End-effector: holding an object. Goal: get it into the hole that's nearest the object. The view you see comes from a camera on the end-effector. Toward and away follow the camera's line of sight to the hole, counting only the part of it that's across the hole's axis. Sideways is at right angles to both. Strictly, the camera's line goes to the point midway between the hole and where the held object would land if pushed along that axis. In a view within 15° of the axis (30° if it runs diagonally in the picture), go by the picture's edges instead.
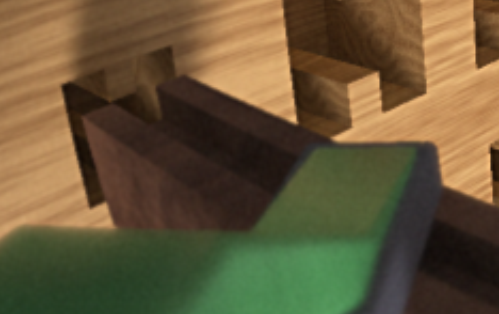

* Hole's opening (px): [129, 126]
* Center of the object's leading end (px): [146, 149]
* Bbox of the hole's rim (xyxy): [63, 50, 189, 203]
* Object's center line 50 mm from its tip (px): [326, 257]
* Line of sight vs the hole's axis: 32.2 degrees
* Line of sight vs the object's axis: 30.3 degrees

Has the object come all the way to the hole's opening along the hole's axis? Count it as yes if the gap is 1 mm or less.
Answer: No
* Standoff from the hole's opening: 7.1 mm
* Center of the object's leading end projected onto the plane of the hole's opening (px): [126, 138]

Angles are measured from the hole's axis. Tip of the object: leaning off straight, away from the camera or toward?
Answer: Away

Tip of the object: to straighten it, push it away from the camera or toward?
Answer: Toward

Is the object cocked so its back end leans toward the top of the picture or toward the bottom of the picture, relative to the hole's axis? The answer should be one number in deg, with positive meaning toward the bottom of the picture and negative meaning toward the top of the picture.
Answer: 2.5

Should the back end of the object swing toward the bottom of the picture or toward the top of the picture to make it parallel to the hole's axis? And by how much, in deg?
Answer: Up, 2.5 degrees

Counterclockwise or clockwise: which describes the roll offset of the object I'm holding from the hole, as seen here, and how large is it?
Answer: Counterclockwise, 2.7°.

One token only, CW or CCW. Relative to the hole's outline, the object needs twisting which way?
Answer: CW
